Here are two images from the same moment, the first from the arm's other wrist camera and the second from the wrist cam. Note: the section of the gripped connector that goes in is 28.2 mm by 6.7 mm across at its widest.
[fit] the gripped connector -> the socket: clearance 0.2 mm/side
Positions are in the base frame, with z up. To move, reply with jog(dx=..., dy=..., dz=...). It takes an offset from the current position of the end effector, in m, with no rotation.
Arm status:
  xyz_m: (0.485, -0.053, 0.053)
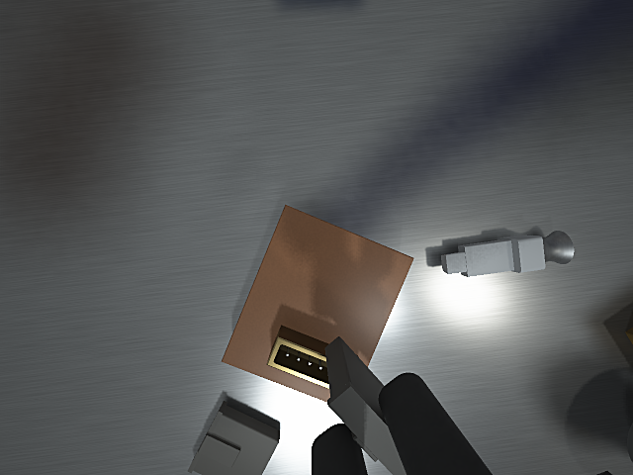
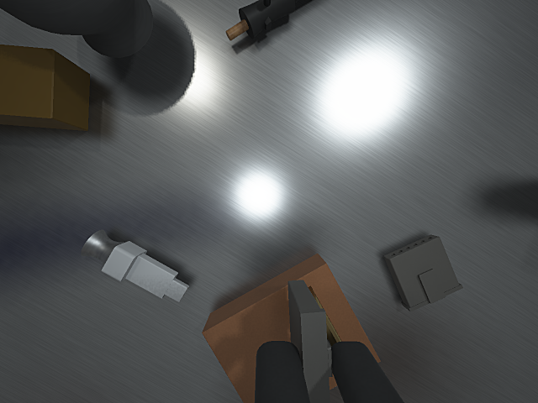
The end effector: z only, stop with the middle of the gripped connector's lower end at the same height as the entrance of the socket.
jog(dx=0.000, dy=0.000, dz=-0.001)
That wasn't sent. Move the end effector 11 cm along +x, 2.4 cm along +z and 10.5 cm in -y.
jog(dx=0.110, dy=-0.105, dz=0.024)
